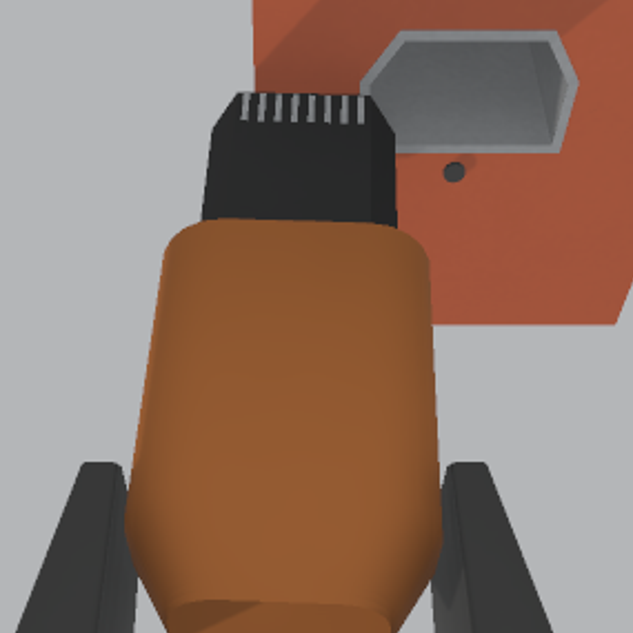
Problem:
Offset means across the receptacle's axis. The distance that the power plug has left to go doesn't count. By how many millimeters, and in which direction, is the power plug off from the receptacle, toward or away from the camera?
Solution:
1.7 mm away from the camera
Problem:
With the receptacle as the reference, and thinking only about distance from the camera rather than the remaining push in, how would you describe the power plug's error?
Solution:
Further from the camera than the target
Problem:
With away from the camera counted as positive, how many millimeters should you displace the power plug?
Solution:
-1.7 mm
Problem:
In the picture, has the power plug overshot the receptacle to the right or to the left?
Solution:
It has overshot to the left.
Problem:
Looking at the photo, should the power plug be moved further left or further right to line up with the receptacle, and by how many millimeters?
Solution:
Further right, 14.3 mm
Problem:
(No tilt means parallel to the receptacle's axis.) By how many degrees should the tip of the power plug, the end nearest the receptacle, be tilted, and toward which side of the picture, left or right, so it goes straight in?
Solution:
2.4° to the left
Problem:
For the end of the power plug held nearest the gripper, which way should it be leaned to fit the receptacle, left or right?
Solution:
right
